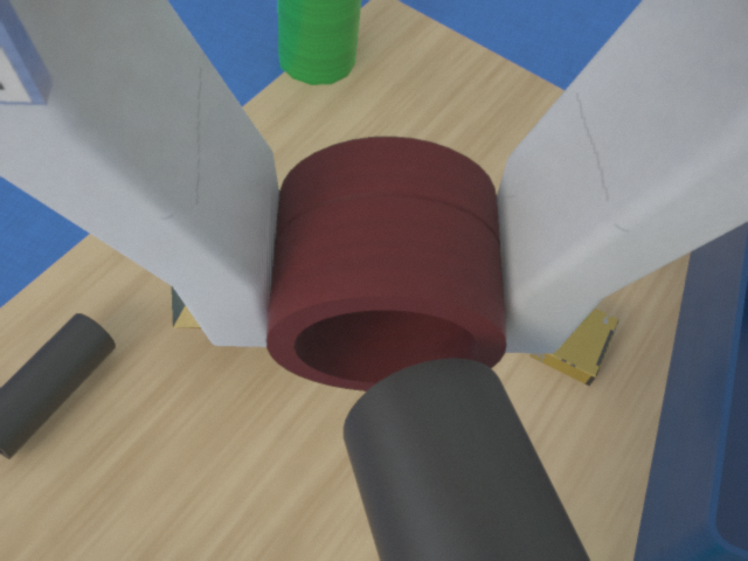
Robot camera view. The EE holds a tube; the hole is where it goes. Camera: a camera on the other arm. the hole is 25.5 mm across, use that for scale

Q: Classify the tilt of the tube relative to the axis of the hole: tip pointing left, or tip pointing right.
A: Left
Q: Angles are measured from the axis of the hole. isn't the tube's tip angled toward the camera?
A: no
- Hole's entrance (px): (386, 350)
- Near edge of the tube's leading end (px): (417, 363)
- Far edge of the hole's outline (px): (387, 383)
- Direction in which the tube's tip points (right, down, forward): [-0.27, -0.67, 0.69]
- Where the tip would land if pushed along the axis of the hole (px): (423, 350)
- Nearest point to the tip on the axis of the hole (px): (385, 415)
